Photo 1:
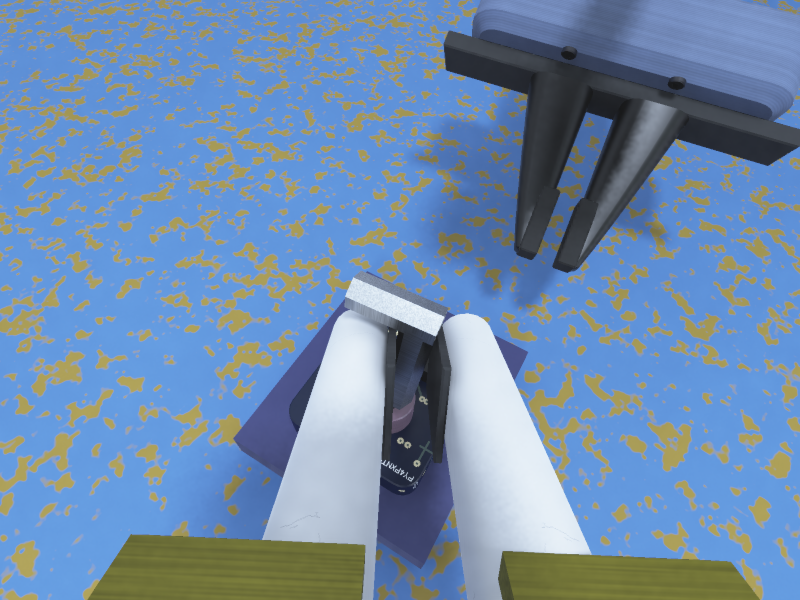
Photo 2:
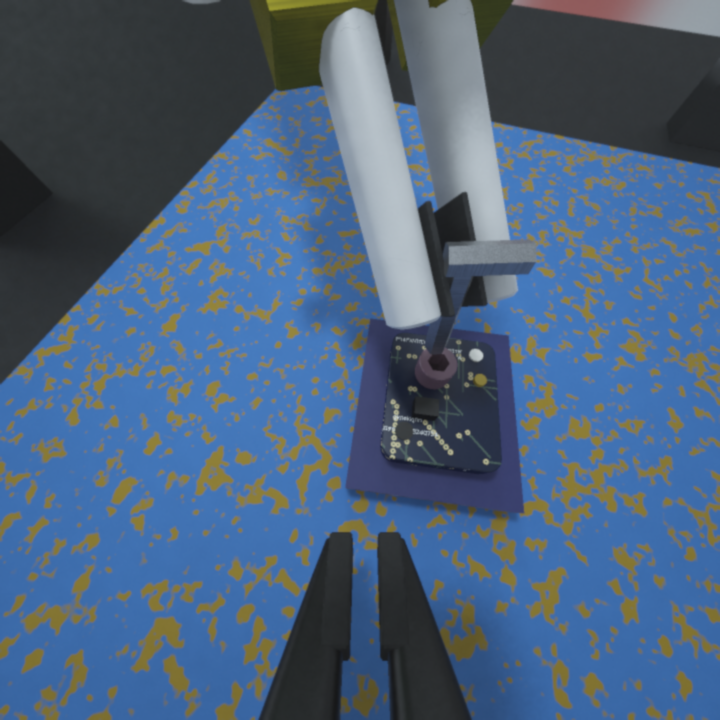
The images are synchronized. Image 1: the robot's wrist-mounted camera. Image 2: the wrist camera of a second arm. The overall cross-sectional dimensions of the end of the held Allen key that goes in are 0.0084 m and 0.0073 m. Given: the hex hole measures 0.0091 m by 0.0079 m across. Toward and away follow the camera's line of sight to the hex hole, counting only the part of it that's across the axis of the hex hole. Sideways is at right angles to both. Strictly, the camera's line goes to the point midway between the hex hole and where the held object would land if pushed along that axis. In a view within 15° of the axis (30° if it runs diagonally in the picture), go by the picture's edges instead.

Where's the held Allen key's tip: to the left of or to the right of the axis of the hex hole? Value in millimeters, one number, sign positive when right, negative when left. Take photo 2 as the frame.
-4.1
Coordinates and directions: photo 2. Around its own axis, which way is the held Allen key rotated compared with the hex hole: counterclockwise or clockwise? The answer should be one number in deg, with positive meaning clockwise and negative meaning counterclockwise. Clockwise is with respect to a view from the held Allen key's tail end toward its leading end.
-7
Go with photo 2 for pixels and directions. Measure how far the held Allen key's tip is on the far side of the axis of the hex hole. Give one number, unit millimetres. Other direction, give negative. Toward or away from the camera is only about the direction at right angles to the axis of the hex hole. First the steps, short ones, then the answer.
Photo 2: leading end at [434, 346], hex hole at [438, 362]
Photo 1: leading end at [397, 396], hex hole at [390, 396]
Let g be the gap along the axis, d the offset away from photo 2's camera, and s the offset to the right in photo 2
s ≈ -4.1 mm
In photo 2 it looks 4.5 mm out along the axis: 0.48 g + 0.88 d + 0.03 s = 4.5
In photo 1 it looks 0.1 mm out along the axis: 0.39 g - 0.59 d + 0.71 s = 0.1
Solving: g = 8.6 mm, d = 0.6 mm
So: +0.6
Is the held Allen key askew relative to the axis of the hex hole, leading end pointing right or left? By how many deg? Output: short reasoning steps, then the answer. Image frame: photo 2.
Leading end at [434, 346]
30 mm back along its center line: [450, 296]
If it were straight, that would be at [459, 298]
The difference has a component of 7.9 px left
At about 3.5 px/mm, that's 7.9 / 3.5 = 2.3 mm
Its tail end leans asin(2.3 / 30) = 4° that way, so its leading end points right
So: 4° right
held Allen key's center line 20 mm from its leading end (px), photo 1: [406, 367]
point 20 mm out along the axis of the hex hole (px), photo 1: [392, 366]
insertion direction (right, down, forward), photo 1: [-0.05, 0.56, 0.83]
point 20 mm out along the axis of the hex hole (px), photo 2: [452, 337]
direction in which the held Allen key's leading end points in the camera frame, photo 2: [0.06, 0.44, 0.90]
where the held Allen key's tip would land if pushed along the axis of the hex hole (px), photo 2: [430, 356]
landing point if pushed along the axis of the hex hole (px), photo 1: [396, 407]
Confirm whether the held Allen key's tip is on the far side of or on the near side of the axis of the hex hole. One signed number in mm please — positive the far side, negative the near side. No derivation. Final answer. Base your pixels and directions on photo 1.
-3.5
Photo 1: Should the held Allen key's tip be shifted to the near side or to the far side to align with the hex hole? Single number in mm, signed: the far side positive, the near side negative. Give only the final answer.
+3.5
